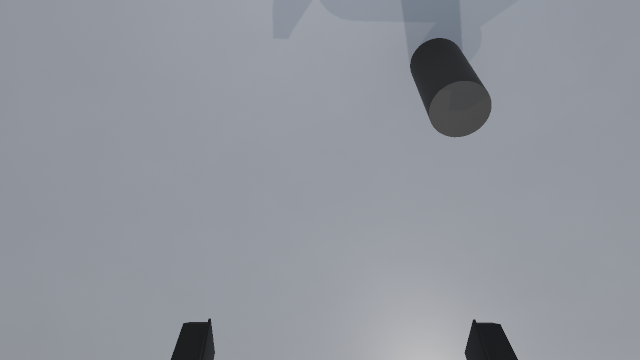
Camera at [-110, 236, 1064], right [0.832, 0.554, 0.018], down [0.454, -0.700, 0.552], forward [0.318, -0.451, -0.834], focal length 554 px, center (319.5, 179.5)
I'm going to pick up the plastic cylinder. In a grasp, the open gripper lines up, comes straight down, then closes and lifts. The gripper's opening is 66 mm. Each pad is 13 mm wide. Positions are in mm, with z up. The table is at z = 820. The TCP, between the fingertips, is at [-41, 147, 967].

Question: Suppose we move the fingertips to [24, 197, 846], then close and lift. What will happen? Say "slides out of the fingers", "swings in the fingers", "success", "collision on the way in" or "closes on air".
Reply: collision on the way in

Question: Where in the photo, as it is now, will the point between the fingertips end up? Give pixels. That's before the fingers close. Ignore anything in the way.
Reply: [515, 105]

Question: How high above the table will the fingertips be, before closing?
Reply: 26 mm

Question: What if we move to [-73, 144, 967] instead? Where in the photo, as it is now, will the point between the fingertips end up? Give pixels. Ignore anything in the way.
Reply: [228, 295]

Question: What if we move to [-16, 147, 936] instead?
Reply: [401, 288]

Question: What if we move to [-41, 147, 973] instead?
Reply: [343, 353]

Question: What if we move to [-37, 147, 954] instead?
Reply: [352, 303]
